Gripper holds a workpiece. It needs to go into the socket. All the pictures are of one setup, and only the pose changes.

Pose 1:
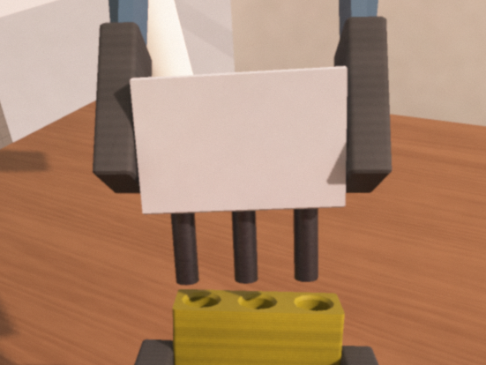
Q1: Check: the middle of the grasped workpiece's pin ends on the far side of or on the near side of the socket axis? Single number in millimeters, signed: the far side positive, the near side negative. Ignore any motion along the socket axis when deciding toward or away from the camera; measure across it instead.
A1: -4.8
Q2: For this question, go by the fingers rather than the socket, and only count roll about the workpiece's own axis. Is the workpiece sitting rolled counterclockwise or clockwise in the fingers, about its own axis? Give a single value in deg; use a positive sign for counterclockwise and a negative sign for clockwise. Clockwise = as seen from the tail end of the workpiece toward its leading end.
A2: 0
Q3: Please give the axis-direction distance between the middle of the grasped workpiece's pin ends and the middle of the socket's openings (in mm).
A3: 6.7

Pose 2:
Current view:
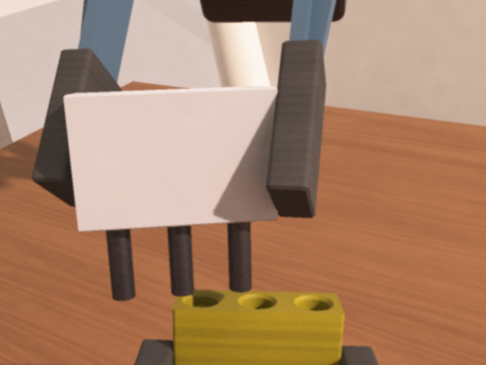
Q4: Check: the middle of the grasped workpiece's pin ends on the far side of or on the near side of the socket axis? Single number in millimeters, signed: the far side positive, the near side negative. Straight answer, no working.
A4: -3.9
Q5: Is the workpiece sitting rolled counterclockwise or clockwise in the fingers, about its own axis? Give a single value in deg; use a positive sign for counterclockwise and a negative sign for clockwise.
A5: 22
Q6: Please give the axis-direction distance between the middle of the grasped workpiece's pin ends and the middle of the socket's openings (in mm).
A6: 3.4

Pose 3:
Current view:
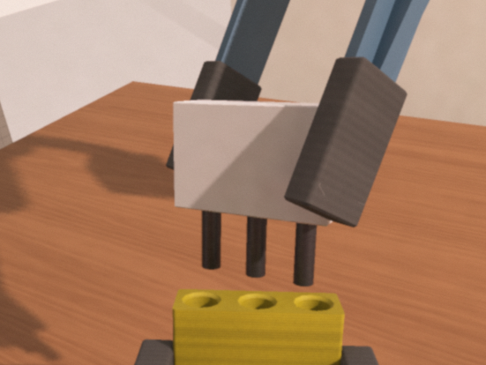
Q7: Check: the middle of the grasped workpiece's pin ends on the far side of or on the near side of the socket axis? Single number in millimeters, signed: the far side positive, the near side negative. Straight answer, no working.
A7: 15.3
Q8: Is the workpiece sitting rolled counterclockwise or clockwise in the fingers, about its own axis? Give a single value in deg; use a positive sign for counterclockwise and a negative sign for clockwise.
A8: 28
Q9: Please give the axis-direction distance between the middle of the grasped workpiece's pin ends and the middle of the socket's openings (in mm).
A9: 0.4
